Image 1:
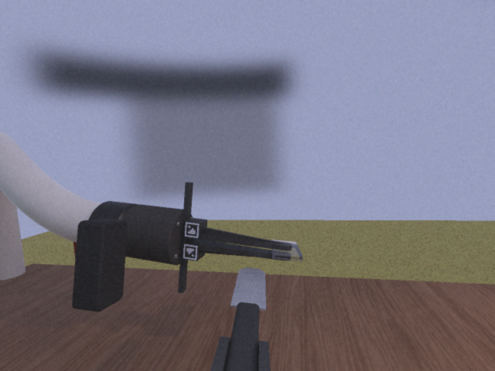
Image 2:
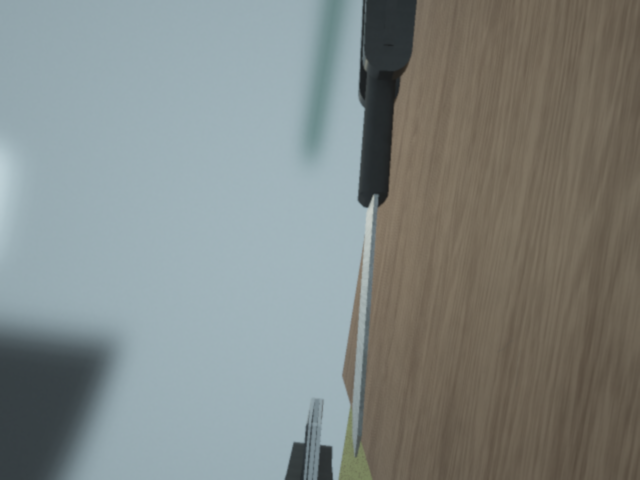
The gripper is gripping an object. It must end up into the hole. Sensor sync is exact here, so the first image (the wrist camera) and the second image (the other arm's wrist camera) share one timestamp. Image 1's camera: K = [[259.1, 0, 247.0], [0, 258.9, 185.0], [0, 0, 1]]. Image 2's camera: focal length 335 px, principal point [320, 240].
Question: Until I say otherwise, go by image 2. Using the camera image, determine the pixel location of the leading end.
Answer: [354, 447]
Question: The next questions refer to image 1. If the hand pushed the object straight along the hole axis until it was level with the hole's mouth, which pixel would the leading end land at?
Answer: [252, 267]
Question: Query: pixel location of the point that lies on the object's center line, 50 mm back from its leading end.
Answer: [249, 292]
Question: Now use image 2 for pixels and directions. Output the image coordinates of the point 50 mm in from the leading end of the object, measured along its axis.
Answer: [367, 273]
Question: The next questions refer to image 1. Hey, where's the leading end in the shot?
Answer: [252, 268]
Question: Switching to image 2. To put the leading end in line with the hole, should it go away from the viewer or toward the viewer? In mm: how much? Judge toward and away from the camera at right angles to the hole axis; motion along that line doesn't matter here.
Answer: away, 31.2 mm
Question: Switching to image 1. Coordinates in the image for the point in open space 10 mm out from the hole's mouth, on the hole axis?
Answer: [288, 261]
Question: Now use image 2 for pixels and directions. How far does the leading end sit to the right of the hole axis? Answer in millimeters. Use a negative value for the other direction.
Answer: 13.6
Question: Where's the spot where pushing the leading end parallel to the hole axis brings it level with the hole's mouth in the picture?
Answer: [354, 455]
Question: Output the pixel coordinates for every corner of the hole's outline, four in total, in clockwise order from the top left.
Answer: [314, 398], [319, 399], [316, 422], [311, 422]
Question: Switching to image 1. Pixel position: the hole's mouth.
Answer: [287, 257]
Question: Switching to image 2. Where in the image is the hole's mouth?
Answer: [315, 409]
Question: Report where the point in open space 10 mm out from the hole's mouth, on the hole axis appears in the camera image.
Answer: [318, 382]
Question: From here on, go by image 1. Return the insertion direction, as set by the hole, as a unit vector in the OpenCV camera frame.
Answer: [0.06, -0.04, 1.00]
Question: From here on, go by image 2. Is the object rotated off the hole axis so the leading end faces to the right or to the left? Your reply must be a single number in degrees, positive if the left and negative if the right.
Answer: 0
